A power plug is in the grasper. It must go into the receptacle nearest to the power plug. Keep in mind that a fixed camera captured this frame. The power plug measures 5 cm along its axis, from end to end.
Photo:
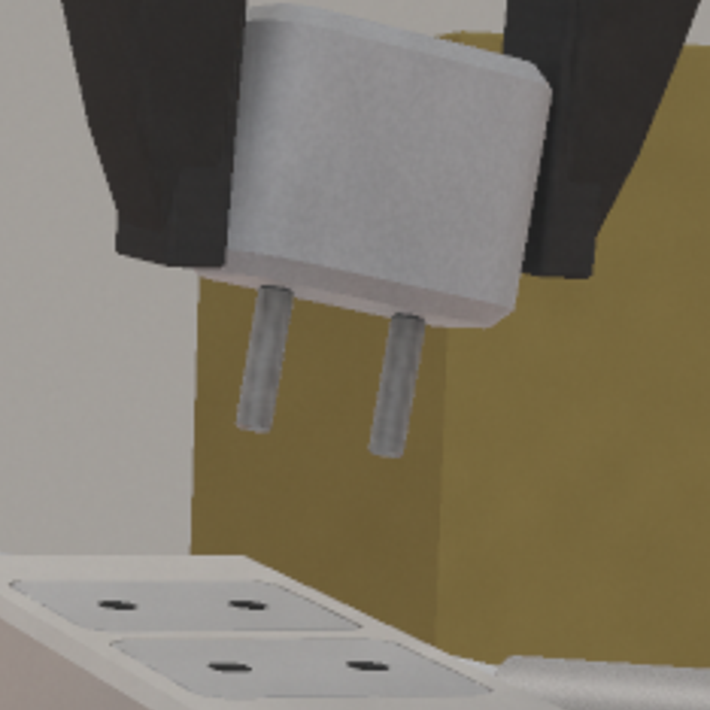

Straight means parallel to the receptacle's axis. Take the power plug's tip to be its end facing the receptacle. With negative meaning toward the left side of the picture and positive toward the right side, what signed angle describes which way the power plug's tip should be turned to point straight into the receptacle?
+4°
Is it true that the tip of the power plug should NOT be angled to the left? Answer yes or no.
yes
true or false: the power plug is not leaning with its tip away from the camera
true
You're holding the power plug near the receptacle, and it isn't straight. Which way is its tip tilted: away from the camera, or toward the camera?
toward
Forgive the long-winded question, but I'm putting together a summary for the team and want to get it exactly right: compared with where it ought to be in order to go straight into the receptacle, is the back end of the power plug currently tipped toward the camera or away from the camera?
Away
